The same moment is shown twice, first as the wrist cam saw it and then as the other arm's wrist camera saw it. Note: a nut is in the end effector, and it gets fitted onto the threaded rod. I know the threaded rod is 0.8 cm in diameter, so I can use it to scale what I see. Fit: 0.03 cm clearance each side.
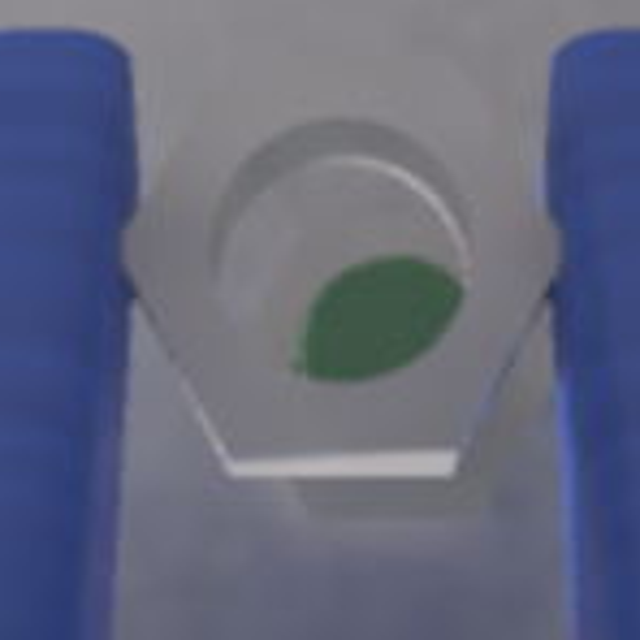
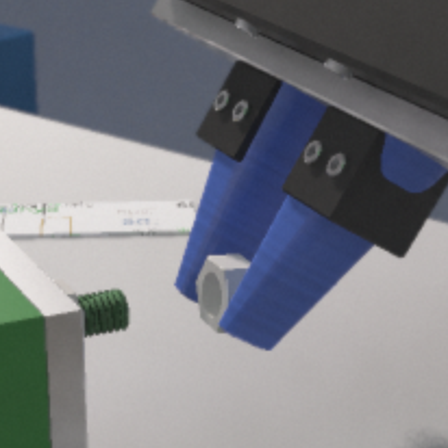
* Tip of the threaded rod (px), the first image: (393, 353)
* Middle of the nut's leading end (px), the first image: (341, 285)
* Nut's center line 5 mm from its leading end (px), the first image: (341, 258)
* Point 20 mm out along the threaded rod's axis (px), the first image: (390, 324)
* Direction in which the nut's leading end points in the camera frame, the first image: [0.00, 0.40, 0.92]
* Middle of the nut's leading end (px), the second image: (211, 294)
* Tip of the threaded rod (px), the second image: (121, 309)
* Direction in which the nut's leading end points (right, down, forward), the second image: [-0.92, 0.10, -0.39]
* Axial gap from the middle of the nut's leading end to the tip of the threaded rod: 19 mm
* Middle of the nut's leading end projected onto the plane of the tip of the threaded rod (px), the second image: (118, 312)
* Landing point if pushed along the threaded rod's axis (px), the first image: (351, 318)
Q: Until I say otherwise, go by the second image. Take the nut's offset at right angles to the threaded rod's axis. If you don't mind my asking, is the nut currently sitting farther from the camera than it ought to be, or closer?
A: farther
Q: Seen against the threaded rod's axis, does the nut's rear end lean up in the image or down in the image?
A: Down
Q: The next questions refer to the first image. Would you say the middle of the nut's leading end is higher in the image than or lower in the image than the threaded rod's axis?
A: Higher
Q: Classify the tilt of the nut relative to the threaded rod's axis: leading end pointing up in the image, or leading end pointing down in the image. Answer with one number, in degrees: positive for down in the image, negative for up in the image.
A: +6.1
